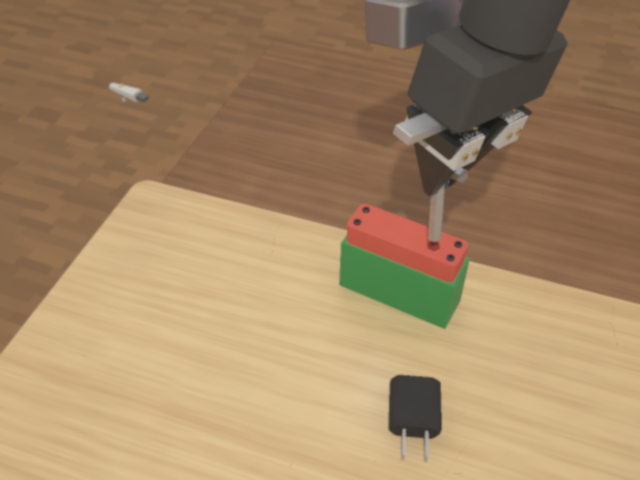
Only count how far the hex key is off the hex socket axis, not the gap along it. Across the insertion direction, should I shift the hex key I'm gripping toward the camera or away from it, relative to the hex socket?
I should shift it away from the camera.
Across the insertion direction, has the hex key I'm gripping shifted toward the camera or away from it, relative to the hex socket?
It has shifted toward the camera.
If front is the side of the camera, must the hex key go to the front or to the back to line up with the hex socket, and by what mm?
To the back, 1.7 mm.
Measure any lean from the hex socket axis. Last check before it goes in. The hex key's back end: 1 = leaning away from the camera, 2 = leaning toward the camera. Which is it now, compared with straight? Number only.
1
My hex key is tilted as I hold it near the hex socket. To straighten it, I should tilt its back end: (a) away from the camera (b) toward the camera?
b
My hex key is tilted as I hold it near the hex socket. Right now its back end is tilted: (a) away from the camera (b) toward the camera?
a
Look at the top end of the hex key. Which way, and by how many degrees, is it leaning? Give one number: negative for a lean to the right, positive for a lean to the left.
+5°
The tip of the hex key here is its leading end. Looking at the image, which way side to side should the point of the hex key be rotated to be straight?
Left
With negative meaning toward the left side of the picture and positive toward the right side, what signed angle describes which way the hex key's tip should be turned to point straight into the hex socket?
-5°
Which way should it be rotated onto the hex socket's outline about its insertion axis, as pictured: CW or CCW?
CCW
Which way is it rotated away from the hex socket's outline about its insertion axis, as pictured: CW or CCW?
CW
